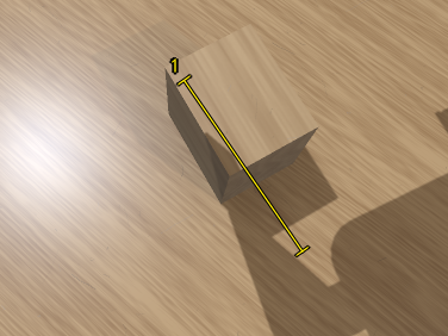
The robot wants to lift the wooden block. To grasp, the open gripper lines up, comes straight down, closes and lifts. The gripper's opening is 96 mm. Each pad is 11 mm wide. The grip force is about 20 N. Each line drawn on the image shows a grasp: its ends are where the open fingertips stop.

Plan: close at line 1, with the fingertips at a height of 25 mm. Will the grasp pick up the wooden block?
Yes
